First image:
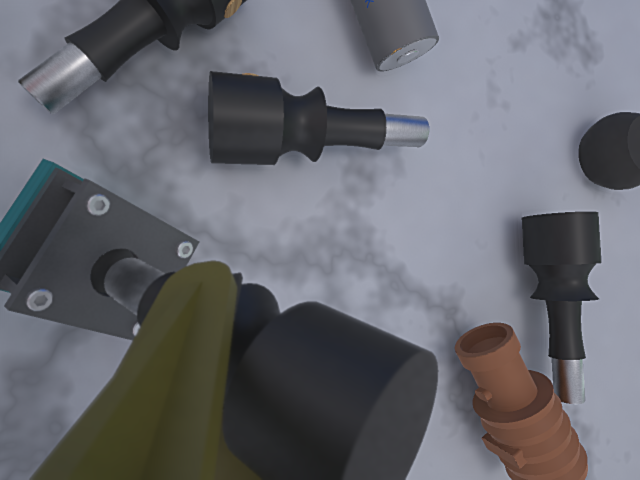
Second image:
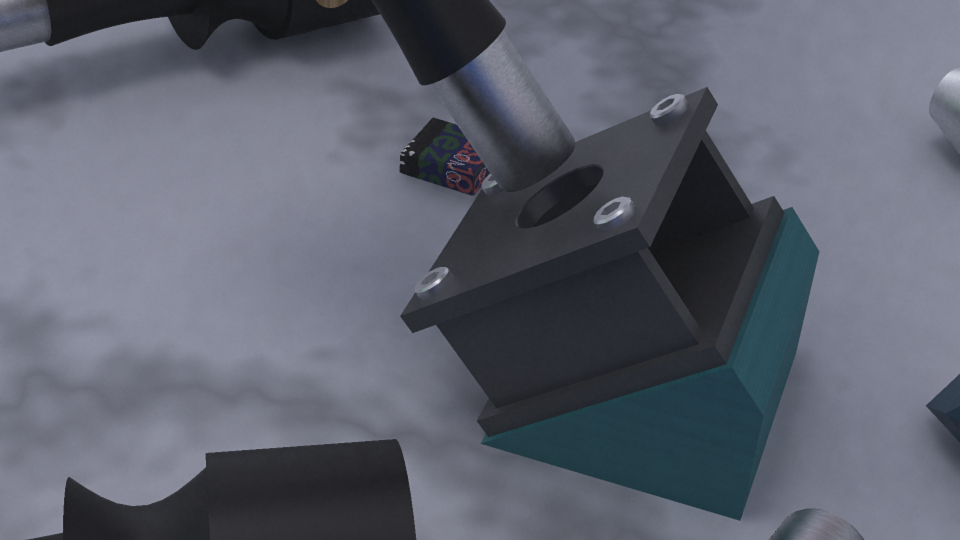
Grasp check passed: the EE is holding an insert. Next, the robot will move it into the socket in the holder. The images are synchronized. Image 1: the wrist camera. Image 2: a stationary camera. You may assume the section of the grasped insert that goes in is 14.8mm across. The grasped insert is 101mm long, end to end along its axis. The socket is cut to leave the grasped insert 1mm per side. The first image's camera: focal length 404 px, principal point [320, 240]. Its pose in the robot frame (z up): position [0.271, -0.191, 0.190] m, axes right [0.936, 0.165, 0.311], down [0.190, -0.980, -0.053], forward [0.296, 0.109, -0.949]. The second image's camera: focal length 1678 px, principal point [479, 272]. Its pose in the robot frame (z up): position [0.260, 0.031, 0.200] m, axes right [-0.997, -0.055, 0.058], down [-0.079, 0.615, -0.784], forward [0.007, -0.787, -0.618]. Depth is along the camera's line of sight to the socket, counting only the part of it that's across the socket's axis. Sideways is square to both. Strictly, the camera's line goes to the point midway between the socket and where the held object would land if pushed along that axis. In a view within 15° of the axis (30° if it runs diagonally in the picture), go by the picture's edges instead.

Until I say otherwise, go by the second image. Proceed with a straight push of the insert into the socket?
Yes. It's lined up and straight, so slide it straight in.
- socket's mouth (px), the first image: [117, 272]
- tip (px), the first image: [126, 278]
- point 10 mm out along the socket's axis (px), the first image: [131, 281]
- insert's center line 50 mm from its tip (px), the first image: [221, 337]
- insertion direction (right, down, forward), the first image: [-0.77, -0.25, 0.58]
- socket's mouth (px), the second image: [559, 196]
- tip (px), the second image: [539, 166]
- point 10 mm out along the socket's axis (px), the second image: [527, 148]
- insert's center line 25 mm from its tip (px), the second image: [457, 43]
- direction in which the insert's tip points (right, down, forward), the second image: [0.54, 0.77, 0.33]
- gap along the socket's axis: 6.3 mm
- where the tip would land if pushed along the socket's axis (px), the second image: [559, 196]
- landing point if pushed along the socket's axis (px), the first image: [117, 272]
